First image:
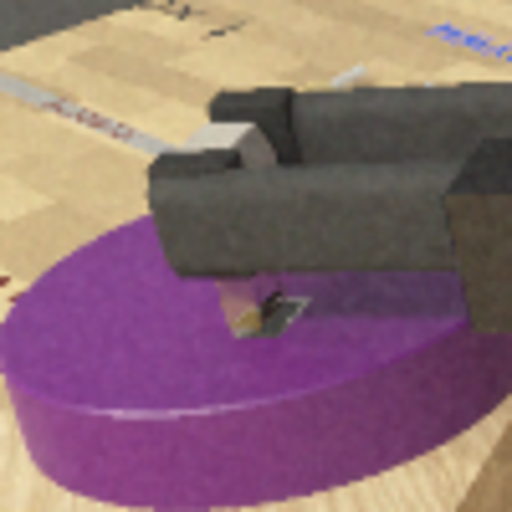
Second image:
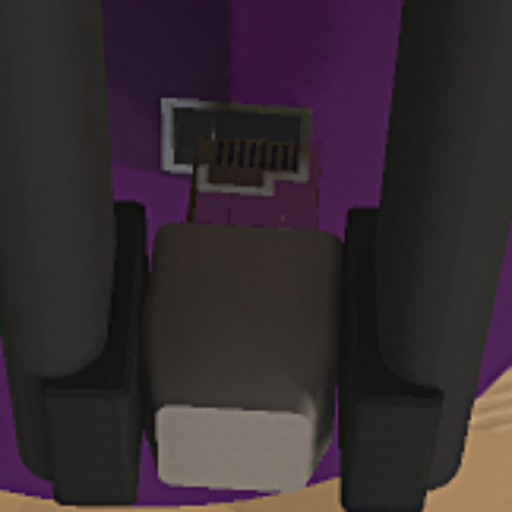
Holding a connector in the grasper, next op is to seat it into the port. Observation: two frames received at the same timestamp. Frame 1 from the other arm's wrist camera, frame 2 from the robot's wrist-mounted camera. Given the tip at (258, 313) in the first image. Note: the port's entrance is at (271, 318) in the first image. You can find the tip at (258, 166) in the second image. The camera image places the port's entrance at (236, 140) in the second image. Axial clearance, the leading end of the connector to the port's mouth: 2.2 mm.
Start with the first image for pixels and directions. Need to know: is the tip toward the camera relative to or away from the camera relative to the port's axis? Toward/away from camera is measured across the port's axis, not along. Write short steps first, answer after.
The first image: tip at (258, 313), port at (271, 318)
The second image: tip at (258, 166), port at (236, 140)
Let g be the gap along the axis, d the offset away from the first image's camera, and s the offset to the right in the first image
s ≈ -2.1 mm
In the first image it looks 1.4 mm out along the axis: 0.91 g + 0.42 d = 1.4
In the second image it looks 2.4 mm across the axis (right is positive): -0.81 d - 0.59 s = 2.4
Solving: g = 2.2 mm, d = -1.4 mm
So: Toward
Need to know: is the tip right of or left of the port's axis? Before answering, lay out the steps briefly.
Tip at (258, 313), port at (271, 318)
Gap along the axis ≈ 2.2 mm
Pushed straight in, it lands at (261, 324)
Its miss has a component of 11.9 px left
Scale that way ≈ 5.61 px/mm
Offset = 11.9 / 5.61 = 2.1 mm
So: Left
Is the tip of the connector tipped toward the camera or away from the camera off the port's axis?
Away
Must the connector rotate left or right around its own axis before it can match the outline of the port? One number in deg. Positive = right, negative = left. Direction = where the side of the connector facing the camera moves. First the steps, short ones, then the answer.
Across its tip, its midline runs from (236, 313) to (280, 314)
Matched to the port, that would run from (236, 313) to (280, 314)
So it's rolled about 0°
So: 0
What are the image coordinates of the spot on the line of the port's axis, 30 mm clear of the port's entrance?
(235, 165)
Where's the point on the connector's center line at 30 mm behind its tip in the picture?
(220, 160)
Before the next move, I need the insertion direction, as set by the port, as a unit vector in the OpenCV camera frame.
[0.19, 0.84, 0.51]
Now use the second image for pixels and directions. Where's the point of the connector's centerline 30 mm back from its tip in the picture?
(236, 408)
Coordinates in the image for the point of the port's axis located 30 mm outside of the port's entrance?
(201, 378)
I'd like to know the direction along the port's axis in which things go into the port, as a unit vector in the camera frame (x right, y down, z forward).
[0.09, -0.77, 0.63]
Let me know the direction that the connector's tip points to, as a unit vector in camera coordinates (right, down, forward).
[0.07, -0.76, 0.64]
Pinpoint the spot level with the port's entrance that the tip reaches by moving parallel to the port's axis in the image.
(260, 150)
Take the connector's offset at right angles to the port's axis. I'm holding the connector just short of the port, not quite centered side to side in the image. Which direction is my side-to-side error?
Rightward.
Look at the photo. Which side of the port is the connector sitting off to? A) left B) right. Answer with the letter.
B
